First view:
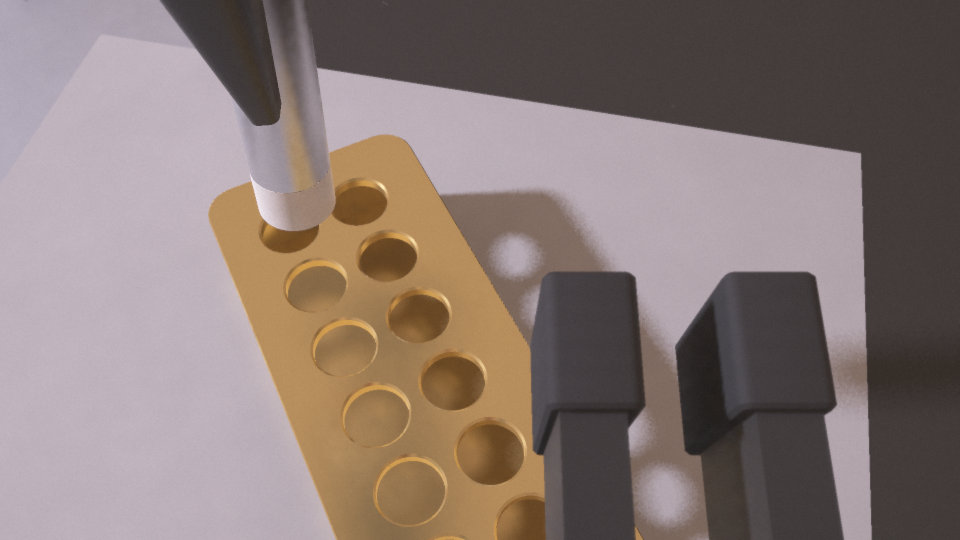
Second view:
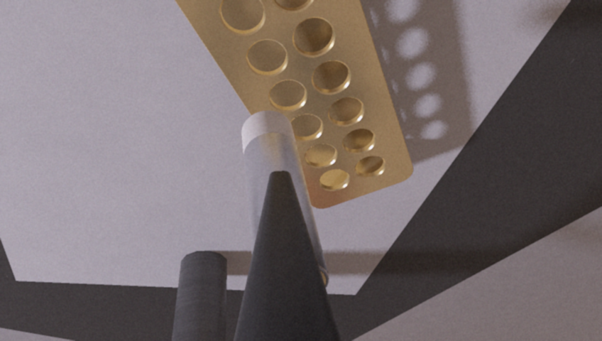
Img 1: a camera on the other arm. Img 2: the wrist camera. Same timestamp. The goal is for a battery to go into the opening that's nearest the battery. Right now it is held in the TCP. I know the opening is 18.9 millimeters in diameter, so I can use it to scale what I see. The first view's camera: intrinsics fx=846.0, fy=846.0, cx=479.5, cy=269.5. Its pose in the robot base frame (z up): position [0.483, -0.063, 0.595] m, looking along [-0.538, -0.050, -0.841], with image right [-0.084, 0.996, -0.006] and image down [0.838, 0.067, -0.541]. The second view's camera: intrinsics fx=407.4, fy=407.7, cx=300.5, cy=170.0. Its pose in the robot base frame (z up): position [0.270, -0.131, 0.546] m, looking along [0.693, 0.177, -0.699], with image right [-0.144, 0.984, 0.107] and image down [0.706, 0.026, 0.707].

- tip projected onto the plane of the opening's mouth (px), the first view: (335, 327)
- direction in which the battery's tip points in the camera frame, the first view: [-0.04, 0.60, 0.80]
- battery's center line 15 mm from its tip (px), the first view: (288, 158)
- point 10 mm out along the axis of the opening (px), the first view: (339, 330)
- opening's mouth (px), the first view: (344, 346)
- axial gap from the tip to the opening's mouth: 62 mm
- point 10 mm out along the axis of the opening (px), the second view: (268, 69)
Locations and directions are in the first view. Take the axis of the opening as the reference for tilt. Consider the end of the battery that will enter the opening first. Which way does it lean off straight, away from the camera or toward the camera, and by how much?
Toward the camera, 3°
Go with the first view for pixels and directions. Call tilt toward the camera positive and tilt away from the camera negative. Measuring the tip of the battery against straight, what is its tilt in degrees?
+3°
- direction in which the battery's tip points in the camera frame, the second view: [-0.16, -0.65, 0.74]
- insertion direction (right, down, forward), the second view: [-0.11, -0.71, 0.70]
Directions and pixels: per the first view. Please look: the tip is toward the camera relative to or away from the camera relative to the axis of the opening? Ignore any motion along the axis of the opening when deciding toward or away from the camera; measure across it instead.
away
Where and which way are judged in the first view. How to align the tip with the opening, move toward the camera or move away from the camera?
toward
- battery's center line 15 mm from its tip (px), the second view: (271, 157)
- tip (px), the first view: (297, 202)
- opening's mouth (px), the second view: (267, 58)
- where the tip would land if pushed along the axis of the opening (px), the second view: (260, 46)
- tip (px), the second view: (267, 131)
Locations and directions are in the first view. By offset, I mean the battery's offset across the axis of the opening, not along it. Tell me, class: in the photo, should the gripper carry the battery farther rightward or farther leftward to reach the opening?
It should carry it farther rightward.
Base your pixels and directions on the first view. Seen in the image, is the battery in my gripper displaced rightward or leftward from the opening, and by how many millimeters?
Leftward, 1 mm
